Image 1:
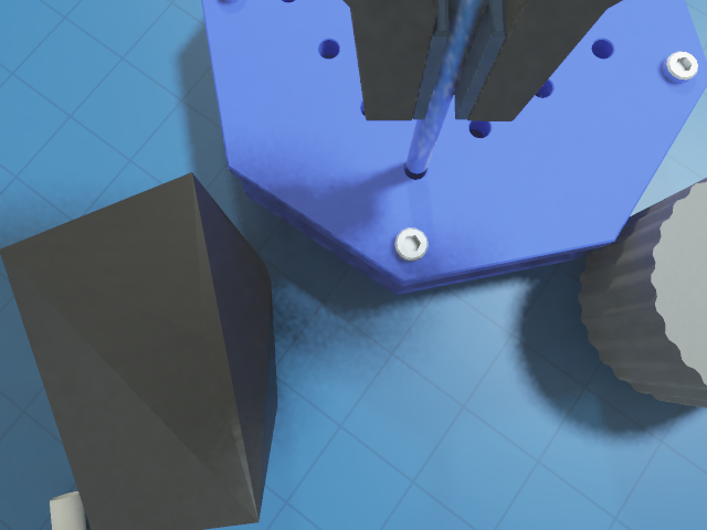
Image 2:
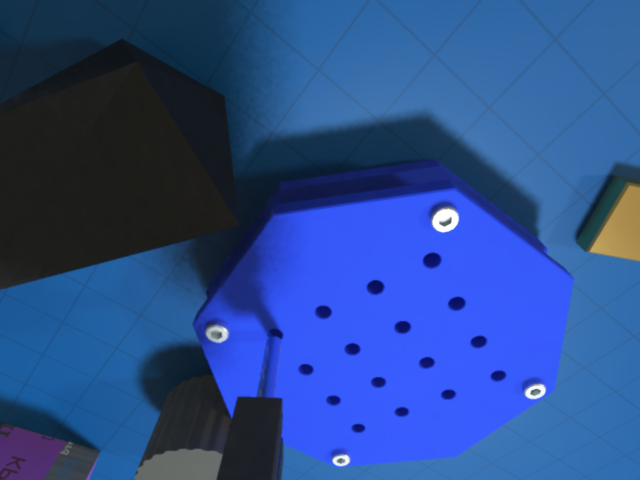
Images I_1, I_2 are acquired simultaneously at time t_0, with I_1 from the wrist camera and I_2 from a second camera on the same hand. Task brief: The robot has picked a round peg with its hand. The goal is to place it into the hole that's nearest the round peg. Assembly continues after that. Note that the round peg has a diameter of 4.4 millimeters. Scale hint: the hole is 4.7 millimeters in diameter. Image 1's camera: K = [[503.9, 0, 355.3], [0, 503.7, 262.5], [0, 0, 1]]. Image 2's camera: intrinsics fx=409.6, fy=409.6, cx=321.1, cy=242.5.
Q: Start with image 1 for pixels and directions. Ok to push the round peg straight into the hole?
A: Yes. It's lined up and straight, so push it straight in.
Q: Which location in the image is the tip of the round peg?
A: (416, 164)
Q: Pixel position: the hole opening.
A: (415, 168)
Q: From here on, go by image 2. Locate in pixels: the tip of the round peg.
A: (274, 341)
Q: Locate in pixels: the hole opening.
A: (274, 335)
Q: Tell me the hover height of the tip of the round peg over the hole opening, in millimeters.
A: 2.5
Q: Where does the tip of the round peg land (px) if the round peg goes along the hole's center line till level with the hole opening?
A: (275, 335)
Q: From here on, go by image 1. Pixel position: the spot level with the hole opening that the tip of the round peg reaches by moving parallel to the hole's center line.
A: (415, 168)
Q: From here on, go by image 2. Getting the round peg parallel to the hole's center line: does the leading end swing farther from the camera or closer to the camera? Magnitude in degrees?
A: 0°
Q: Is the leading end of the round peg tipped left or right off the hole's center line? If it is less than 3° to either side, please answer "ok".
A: ok
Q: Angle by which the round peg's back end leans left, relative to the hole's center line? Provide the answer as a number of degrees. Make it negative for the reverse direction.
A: 0
